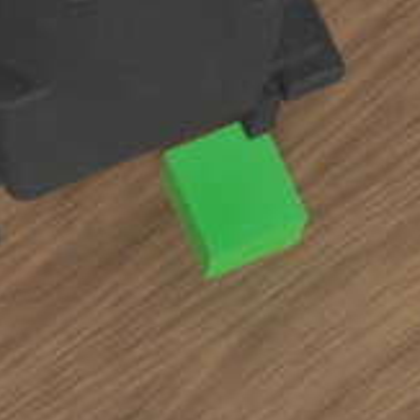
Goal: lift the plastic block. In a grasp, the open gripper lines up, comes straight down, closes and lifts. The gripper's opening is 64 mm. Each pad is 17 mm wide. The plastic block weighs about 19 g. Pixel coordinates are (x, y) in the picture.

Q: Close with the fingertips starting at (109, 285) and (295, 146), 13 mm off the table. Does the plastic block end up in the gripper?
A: Yes.
